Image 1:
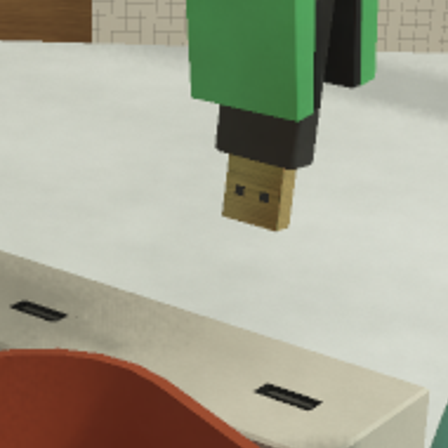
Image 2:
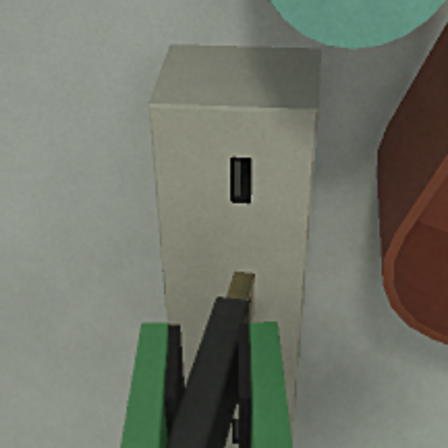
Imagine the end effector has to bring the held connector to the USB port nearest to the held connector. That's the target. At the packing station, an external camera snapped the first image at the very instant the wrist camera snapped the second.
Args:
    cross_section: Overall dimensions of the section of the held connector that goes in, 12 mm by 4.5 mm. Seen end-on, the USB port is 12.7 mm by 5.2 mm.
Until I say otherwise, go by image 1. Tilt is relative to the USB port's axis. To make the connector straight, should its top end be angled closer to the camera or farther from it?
It should be angled closer to the camera.
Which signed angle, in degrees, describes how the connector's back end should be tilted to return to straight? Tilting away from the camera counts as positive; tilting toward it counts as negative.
-5°
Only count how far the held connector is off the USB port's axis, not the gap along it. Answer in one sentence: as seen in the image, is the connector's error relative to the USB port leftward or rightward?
Its error is leftward.
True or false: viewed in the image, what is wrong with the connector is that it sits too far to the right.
False
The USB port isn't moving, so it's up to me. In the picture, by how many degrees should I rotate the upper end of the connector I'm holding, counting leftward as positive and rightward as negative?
4°
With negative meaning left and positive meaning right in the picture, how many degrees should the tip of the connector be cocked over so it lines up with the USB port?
4°
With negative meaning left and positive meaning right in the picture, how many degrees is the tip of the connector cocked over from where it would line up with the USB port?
-4°
